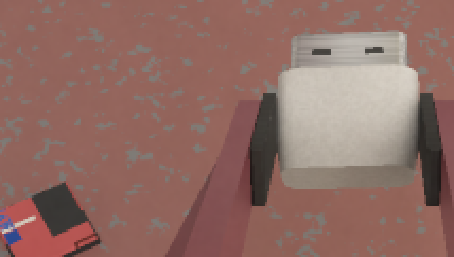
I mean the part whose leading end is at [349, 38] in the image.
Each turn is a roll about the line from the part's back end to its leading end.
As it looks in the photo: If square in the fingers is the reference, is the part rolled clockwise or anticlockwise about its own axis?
anticlockwise

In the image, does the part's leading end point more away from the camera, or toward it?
away

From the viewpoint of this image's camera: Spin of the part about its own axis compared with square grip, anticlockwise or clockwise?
anticlockwise
